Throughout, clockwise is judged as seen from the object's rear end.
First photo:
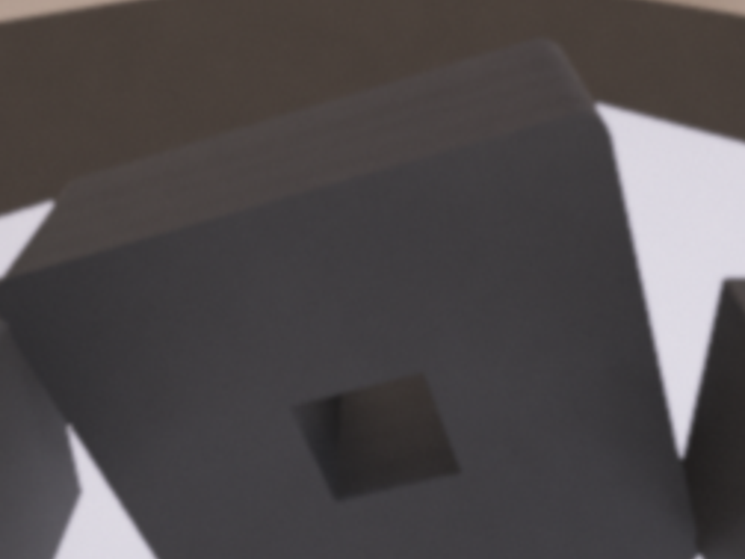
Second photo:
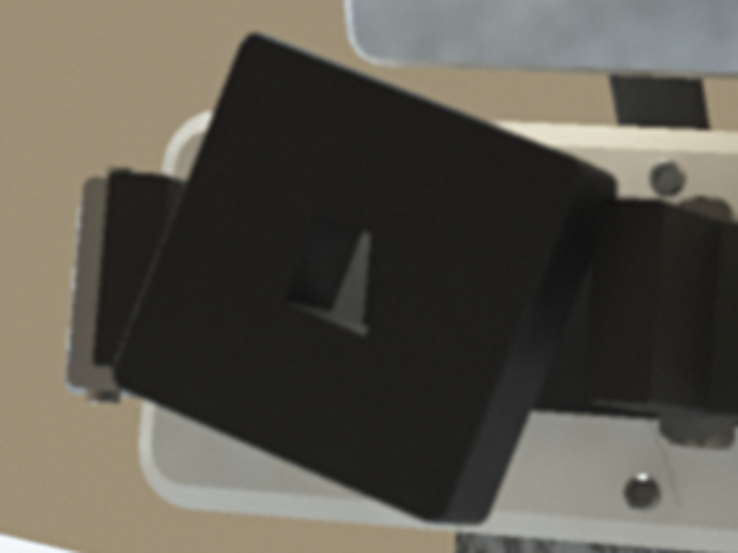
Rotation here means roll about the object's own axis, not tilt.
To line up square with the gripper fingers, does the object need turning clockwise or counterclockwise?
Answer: clockwise
